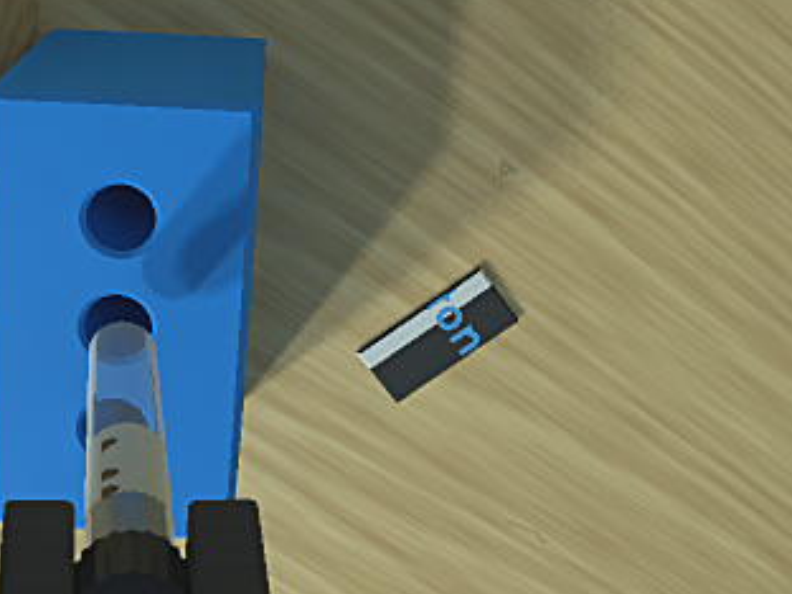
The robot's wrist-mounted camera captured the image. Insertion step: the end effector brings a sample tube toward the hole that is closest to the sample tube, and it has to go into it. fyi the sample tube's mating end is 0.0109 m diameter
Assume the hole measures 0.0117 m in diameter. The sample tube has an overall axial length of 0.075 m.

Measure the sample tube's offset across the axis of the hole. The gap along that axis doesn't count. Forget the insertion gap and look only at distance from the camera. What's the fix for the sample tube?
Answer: Move it away from the camera.

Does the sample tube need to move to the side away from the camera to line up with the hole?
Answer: Yes

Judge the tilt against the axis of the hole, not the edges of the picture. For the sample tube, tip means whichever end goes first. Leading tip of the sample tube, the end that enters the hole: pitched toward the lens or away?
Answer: Away

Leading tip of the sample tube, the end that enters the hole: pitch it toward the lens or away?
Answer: Toward the lens

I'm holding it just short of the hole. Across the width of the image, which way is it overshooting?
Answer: To the right.

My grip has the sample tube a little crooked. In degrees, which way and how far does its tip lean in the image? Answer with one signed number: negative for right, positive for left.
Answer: 7.6°

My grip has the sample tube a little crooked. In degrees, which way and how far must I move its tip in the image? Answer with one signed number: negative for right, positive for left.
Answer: -7.6°
